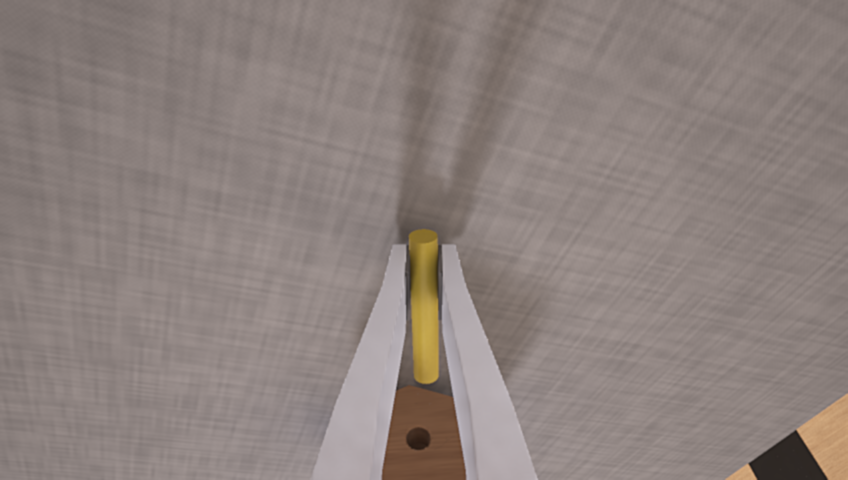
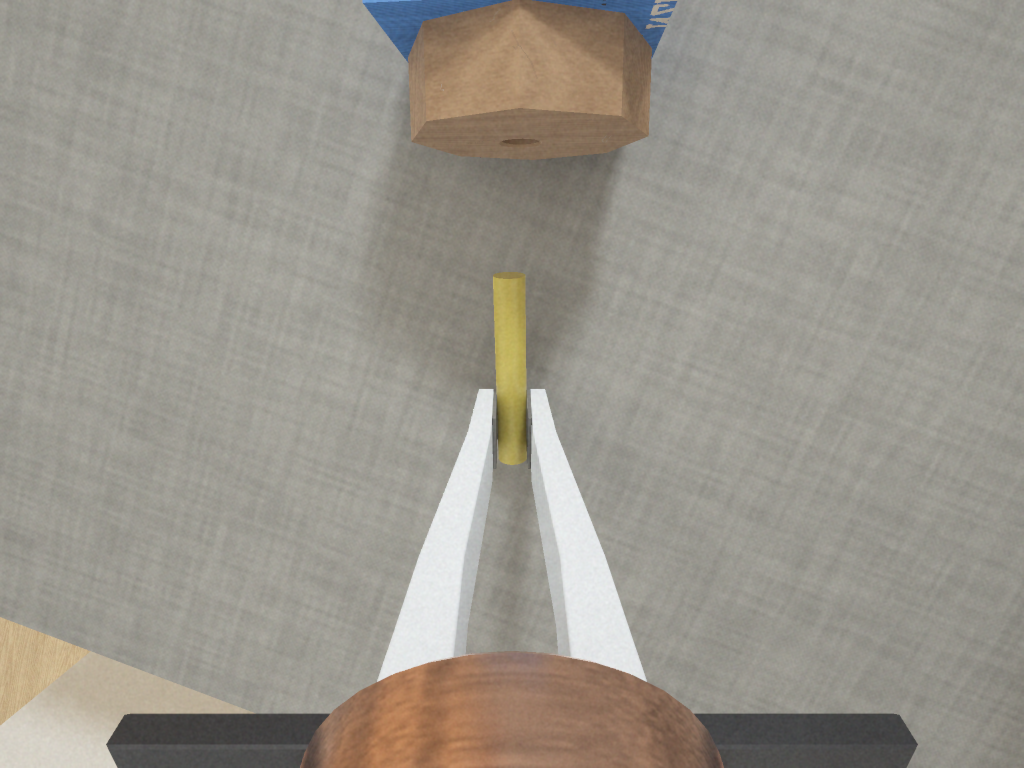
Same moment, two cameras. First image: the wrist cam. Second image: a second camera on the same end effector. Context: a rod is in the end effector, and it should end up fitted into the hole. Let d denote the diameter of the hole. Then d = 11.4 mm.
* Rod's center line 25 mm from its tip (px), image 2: (510, 347)
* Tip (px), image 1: (426, 374)

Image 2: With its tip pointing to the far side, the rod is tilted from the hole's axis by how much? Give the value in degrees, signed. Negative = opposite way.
-11

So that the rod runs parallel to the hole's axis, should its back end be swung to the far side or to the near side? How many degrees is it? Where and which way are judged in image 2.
11° to the near side
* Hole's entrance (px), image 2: (520, 143)
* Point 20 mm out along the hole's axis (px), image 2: (520, 212)
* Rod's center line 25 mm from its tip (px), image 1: (425, 328)
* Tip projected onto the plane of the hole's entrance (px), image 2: (508, 148)
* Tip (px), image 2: (509, 275)
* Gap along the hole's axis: 0.039 m
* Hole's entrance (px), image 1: (418, 437)

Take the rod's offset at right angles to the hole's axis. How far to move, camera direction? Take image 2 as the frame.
7 mm toward the camera.

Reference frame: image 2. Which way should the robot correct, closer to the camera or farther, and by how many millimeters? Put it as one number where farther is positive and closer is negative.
-7 mm
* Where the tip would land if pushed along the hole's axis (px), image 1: (426, 423)
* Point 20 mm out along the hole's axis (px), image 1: (417, 414)
